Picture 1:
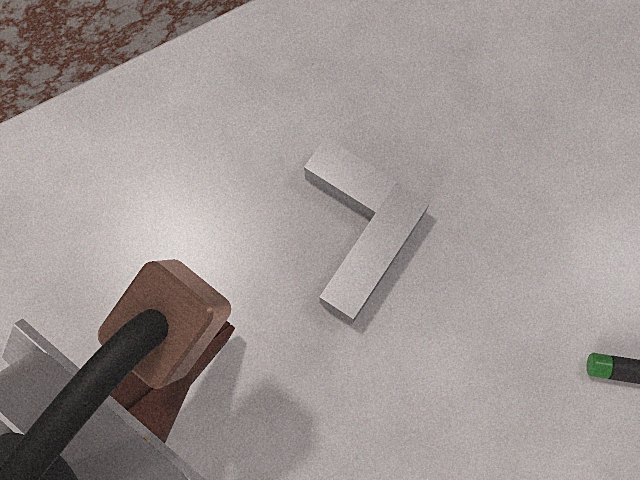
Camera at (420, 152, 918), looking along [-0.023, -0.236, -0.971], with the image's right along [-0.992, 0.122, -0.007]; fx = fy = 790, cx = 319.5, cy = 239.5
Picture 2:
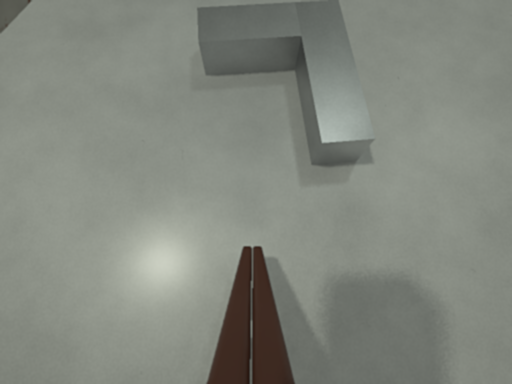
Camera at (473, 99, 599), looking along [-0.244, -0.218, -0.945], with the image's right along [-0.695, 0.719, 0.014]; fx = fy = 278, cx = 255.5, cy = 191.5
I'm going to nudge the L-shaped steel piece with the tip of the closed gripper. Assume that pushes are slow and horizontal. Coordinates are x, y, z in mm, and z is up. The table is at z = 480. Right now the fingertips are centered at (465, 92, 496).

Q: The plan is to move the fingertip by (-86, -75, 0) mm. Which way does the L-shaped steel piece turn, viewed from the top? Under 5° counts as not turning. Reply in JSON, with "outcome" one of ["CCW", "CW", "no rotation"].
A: {"outcome": "CW"}
